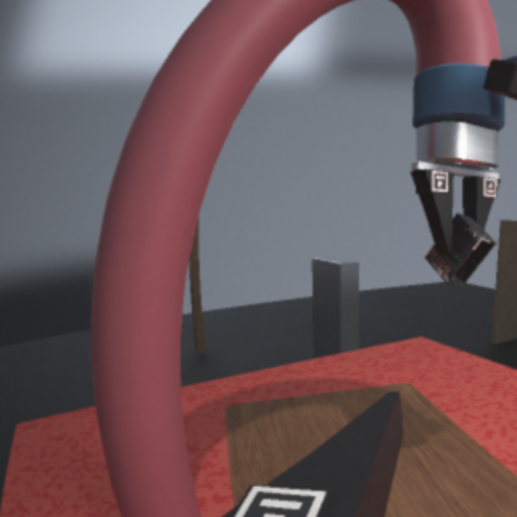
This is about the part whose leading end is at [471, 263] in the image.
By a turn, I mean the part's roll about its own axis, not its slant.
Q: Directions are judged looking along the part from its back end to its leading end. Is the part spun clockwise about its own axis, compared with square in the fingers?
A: No
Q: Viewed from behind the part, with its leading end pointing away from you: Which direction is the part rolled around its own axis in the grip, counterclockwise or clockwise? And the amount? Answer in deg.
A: Counterclockwise, 14 degrees
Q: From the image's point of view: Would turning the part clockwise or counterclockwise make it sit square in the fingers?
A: Counterclockwise
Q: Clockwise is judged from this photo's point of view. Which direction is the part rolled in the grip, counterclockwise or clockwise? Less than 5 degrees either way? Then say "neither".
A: Clockwise
